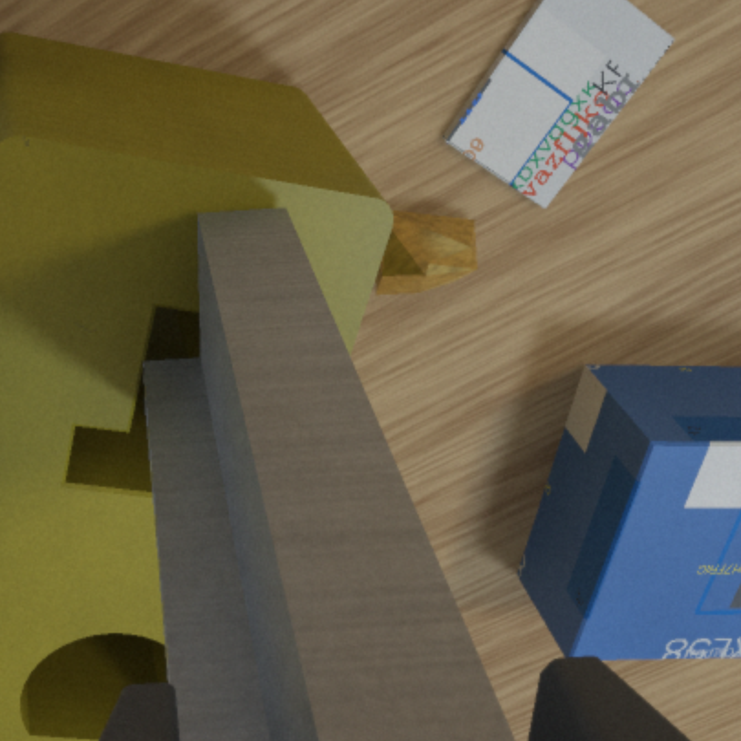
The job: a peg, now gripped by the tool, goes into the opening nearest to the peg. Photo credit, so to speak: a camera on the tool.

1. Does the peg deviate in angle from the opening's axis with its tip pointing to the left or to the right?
Right
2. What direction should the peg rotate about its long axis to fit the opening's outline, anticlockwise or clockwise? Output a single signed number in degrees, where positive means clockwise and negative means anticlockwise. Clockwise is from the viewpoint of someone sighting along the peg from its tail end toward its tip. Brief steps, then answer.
Across its tip, its midline runs from (148, 317) to (333, 305)
Matched to the opening, that would run from (150, 294) to (329, 327)
So it's rolled about 14° anticlockwise
So: 14
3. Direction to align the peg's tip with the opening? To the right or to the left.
Left
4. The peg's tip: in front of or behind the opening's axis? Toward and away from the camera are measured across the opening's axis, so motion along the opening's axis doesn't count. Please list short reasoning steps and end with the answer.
Tip at (241, 311), opening at (180, 409)
Gap along the axis ≈ 1.3 mm
Pushed straight in, it lands at (239, 307)
Its miss has a component of 75.2 px toward the viewer
Scale that way ≈ 6.31 px/mm
Offset = 75.2 / 6.31 = 11.9 mm
So: In front
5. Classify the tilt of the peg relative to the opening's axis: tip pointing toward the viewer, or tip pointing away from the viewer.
Away
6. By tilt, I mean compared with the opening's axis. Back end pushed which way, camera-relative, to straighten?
Away from the camera.
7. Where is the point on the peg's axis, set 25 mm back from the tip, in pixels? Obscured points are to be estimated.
(261, 385)
